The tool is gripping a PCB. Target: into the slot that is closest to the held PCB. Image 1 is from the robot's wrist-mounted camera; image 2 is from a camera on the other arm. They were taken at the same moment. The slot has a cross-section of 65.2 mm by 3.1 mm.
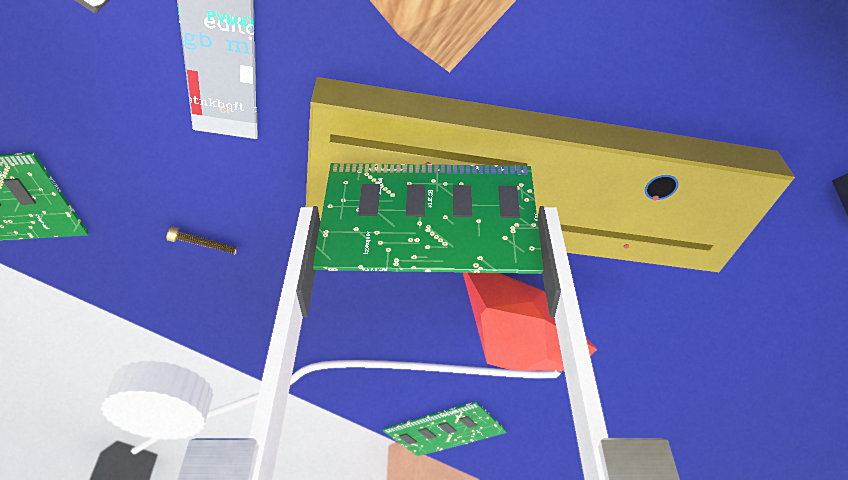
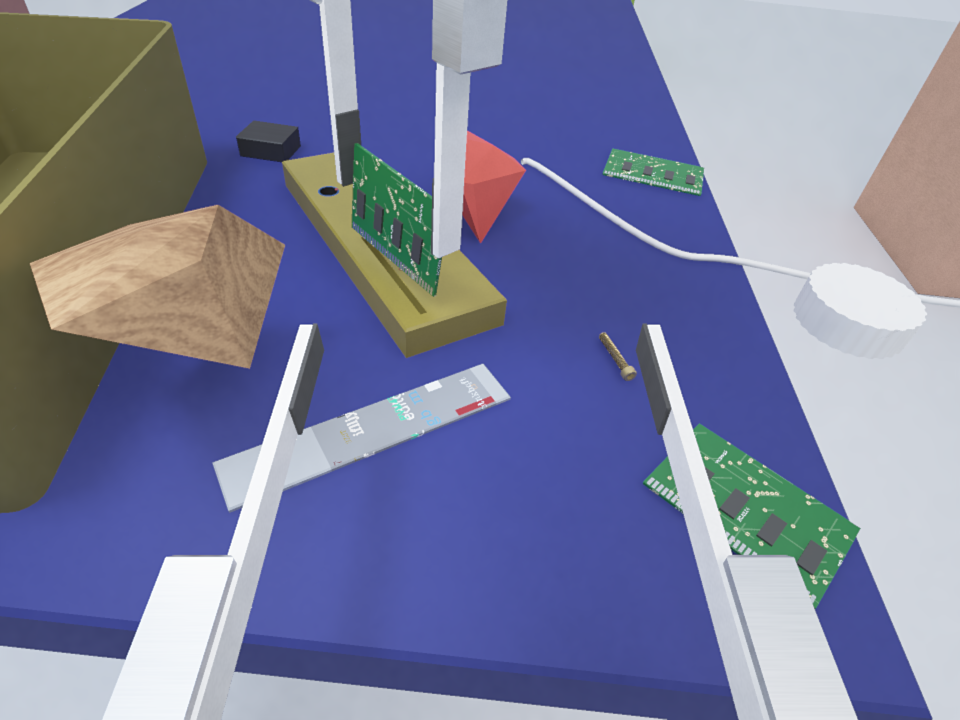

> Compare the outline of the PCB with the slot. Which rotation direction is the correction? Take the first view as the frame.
Clockwise
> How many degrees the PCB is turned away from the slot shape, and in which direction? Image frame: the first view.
10.4° counterclockwise
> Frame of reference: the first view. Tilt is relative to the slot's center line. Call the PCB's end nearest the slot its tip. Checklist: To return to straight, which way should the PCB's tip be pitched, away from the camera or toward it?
The tip should be pitched 6.6° away from the camera.
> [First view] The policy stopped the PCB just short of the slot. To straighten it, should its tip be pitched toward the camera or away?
Its tip should be pitched away from the camera.
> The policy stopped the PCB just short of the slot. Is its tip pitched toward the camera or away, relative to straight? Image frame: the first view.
Its tip is pitched toward the camera.
